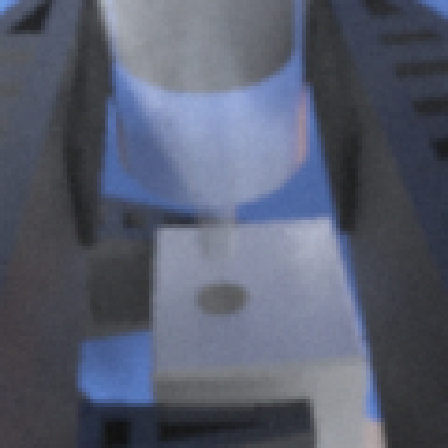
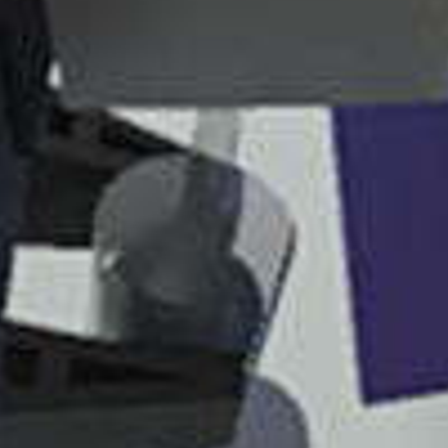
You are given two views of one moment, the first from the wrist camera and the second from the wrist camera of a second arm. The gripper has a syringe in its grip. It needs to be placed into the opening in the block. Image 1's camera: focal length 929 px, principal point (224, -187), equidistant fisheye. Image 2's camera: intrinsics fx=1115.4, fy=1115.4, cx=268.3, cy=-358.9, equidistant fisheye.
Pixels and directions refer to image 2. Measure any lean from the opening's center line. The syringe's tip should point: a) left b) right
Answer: a
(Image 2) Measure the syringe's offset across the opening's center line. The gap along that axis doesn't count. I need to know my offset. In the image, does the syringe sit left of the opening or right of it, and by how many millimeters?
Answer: Left of it, 1.6 mm
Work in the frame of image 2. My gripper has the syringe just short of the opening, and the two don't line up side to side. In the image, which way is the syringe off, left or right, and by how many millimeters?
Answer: Left, 1.6 mm
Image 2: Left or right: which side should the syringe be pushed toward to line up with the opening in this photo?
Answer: right
